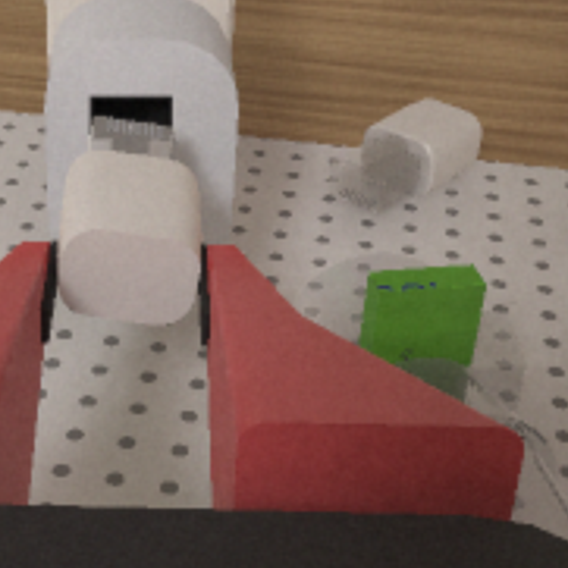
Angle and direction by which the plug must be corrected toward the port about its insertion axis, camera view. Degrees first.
9° counterclockwise
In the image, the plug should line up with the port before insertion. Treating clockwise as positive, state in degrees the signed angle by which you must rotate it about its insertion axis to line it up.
-9°
